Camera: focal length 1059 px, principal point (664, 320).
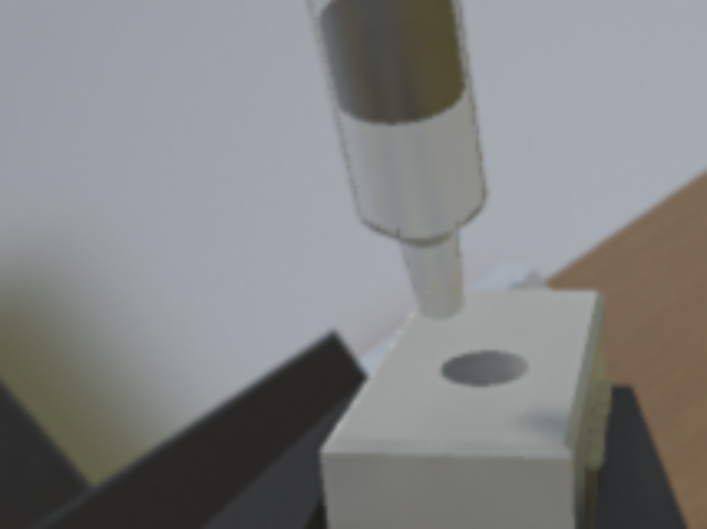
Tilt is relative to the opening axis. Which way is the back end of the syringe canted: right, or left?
It's canted left.
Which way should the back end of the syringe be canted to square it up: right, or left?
It should be canted right.
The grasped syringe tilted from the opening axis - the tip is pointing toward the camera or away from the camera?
away
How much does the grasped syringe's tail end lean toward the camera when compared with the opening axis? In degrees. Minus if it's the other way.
21
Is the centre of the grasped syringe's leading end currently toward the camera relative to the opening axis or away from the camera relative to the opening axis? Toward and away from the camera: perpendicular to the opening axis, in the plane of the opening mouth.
toward
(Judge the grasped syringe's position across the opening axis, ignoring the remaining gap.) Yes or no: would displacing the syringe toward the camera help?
No
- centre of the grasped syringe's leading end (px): (441, 304)
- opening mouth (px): (485, 367)
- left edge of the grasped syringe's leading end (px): (418, 307)
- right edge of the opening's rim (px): (528, 365)
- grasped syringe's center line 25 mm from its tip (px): (391, 38)
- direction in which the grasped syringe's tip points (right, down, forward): [0.00, 0.73, 0.68]
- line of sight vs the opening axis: 66 degrees
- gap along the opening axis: 9.9 mm
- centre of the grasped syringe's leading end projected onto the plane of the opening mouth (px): (447, 408)
